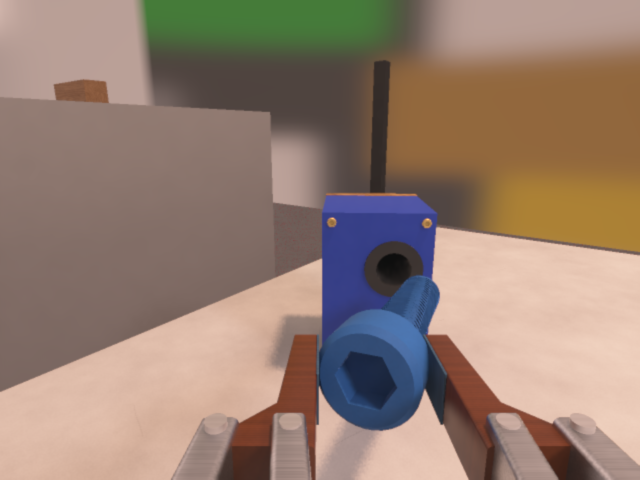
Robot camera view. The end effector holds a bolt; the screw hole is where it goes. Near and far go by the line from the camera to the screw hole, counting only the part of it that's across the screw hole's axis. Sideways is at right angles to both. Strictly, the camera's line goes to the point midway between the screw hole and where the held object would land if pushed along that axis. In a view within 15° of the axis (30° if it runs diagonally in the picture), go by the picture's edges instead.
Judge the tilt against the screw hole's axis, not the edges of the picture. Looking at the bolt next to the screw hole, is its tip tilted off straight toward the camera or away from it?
Its tip is tilted off away from the camera.
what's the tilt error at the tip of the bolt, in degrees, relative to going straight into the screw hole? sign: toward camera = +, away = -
-15.4°
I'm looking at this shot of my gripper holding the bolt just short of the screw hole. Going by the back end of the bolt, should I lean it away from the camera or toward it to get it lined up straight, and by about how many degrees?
Away from the camera, 15.4°
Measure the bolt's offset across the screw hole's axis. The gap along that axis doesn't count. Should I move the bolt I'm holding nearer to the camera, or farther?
I should move it nearer.
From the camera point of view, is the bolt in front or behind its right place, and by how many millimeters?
Behind, 6.8 mm
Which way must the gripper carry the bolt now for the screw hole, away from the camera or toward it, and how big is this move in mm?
Toward the camera, 6.8 mm.
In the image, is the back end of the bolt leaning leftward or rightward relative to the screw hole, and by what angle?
Leftward, 14.3°
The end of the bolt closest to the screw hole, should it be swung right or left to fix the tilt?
It should be swung left.
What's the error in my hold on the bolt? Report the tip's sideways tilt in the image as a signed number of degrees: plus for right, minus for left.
14.3°
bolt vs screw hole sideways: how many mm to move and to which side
8.2 mm, left
